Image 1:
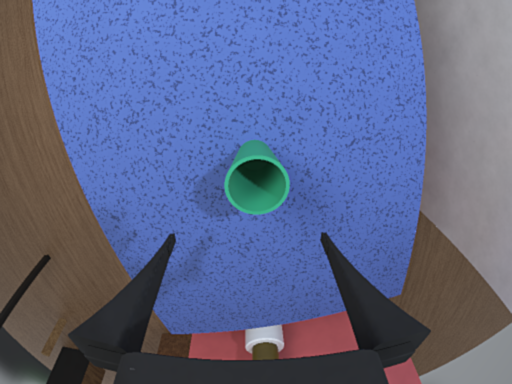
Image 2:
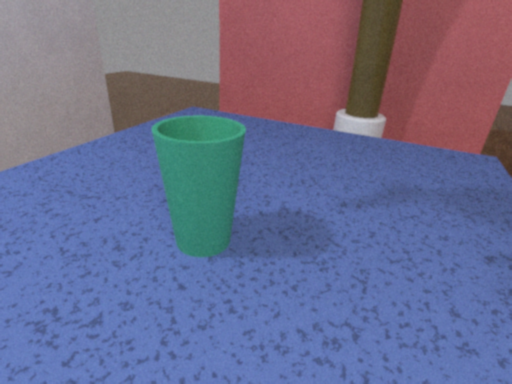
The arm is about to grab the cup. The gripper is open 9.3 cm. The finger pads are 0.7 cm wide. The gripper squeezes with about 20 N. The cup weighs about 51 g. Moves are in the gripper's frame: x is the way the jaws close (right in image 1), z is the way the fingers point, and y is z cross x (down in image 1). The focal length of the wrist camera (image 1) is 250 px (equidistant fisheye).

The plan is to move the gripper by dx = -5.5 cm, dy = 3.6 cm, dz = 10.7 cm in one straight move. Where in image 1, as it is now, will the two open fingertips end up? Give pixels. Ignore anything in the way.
(156, 204) and (239, 204)

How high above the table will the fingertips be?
7.7 cm

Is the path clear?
No.

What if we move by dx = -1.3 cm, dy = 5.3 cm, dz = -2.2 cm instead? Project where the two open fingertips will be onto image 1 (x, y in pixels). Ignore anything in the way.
(166, 313) and (297, 315)

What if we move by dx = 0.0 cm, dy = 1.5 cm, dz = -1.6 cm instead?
(174, 271) and (322, 270)
